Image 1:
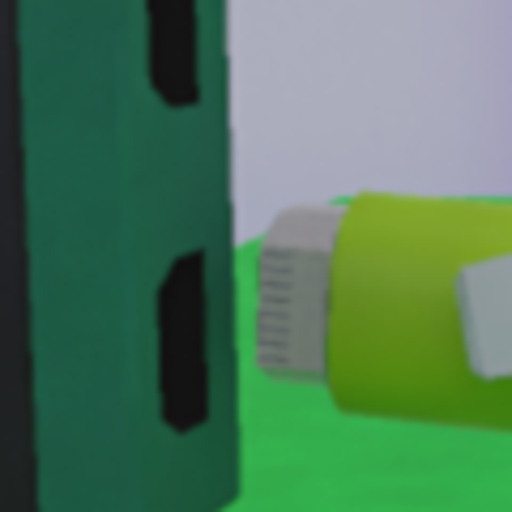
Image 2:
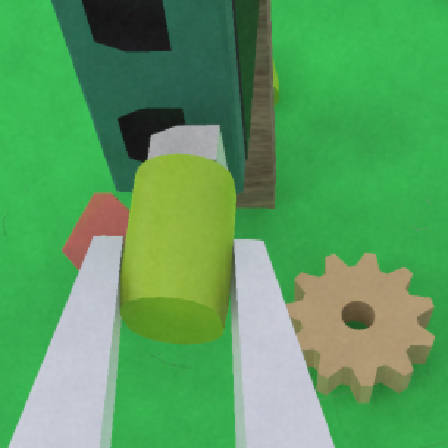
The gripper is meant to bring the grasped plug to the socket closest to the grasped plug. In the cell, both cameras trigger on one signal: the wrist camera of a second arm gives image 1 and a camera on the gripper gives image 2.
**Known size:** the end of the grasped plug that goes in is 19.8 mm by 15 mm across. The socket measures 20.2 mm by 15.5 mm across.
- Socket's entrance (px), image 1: (183, 344)
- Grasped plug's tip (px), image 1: (277, 294)
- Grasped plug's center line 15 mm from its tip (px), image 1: (403, 307)
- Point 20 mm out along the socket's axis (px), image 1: (354, 349)
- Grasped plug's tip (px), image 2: (190, 152)
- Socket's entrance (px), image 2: (155, 138)
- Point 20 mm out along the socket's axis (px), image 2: (143, 208)
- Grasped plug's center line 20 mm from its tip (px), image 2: (182, 232)
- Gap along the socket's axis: 8.0 mm
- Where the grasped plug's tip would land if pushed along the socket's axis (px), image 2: (194, 125)
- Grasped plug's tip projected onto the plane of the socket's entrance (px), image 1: (211, 293)
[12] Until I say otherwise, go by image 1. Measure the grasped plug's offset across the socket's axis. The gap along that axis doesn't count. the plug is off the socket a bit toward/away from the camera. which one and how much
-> away, 8.9 mm
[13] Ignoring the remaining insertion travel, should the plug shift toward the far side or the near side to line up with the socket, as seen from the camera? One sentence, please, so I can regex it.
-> It should shift toward the near side.
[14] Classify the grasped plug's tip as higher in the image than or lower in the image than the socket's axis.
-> Higher
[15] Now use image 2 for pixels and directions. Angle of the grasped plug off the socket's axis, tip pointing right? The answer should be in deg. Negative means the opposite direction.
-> -1.1
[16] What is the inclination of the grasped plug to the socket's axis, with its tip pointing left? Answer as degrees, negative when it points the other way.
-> 1.1
